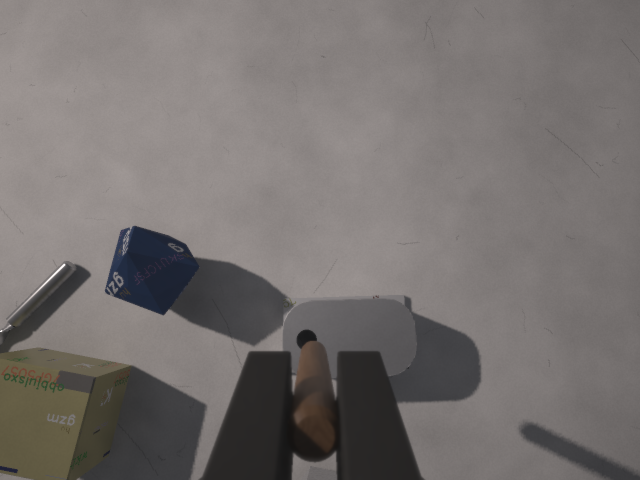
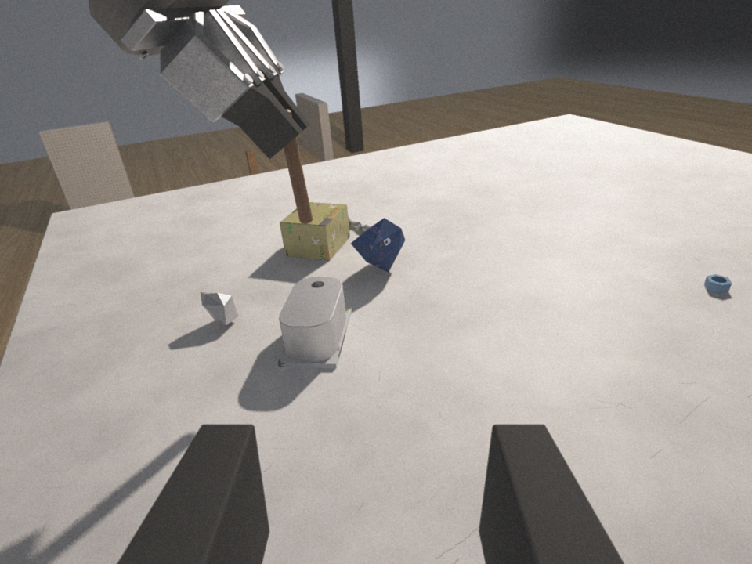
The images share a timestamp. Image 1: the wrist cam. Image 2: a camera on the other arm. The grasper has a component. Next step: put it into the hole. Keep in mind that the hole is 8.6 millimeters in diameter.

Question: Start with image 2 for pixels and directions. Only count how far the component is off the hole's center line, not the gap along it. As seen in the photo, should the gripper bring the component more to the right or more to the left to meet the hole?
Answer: It should bring it more to the right.
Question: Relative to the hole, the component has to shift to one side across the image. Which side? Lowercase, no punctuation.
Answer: right
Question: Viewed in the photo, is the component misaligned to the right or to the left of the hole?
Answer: Left
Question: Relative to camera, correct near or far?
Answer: Far
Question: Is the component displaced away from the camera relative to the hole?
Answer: No
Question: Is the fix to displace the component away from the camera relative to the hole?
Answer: Yes
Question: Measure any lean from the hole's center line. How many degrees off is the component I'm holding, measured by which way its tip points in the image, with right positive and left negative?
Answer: 3°
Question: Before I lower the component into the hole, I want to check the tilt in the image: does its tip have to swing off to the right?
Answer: No
